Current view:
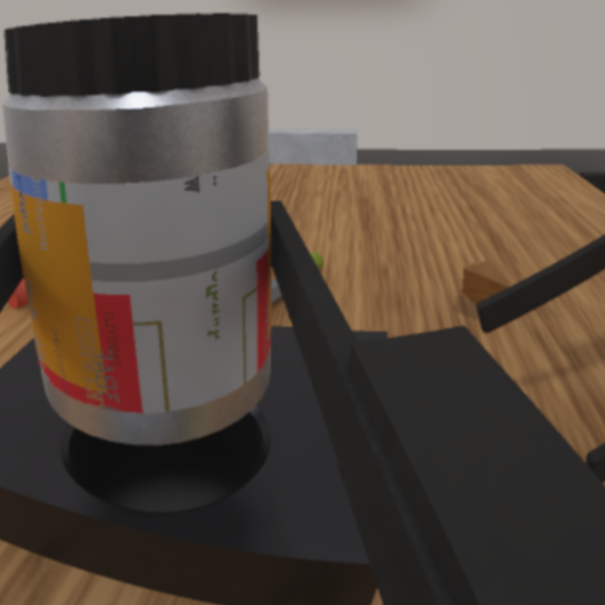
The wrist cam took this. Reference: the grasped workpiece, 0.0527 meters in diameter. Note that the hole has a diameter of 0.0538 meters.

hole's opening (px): (164, 435)
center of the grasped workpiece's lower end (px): (157, 377)
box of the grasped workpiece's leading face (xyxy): [55, 327, 261, 444]
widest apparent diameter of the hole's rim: 196 px
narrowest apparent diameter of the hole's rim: 126 px
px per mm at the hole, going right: 3.7
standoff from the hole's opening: 27.4 mm
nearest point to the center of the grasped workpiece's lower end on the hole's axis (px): (157, 356)
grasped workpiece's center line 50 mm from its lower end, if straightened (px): (141, 175)
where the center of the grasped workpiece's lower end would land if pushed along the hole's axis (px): (164, 457)

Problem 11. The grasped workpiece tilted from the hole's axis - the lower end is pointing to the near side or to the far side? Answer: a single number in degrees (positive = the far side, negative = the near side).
-1

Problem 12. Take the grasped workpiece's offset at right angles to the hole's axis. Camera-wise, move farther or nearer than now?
Farther

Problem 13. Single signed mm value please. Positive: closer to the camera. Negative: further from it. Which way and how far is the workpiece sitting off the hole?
9.1

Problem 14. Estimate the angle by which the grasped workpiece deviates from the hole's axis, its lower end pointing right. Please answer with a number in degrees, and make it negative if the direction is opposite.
0
